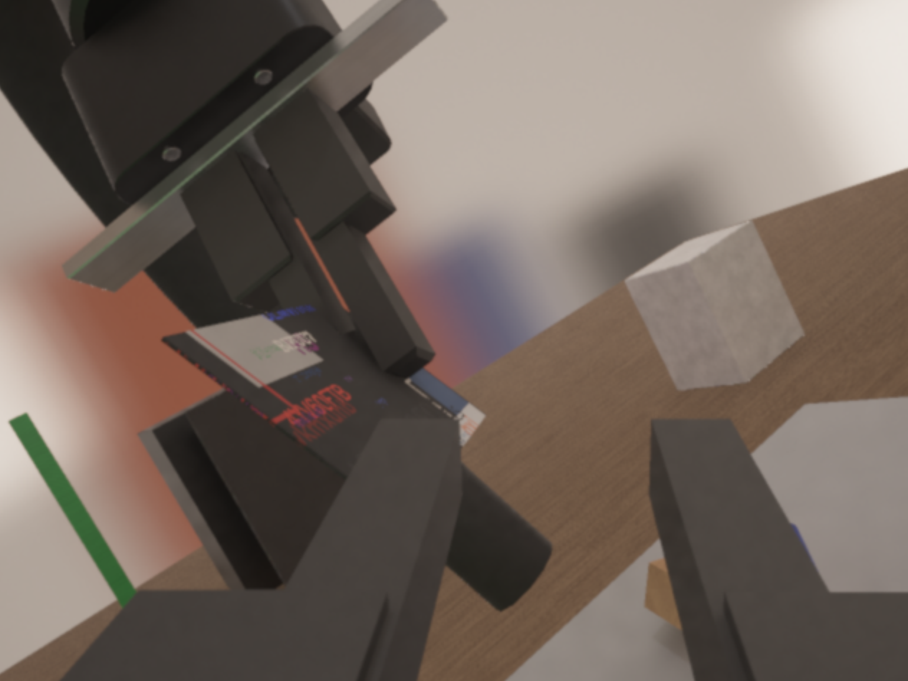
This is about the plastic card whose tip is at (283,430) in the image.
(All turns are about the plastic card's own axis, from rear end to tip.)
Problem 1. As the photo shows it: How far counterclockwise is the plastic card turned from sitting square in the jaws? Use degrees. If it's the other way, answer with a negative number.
17

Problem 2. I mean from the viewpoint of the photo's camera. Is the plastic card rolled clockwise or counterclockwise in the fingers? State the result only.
Counterclockwise

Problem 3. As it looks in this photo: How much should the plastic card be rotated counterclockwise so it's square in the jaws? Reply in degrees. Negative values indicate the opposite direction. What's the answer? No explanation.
-17
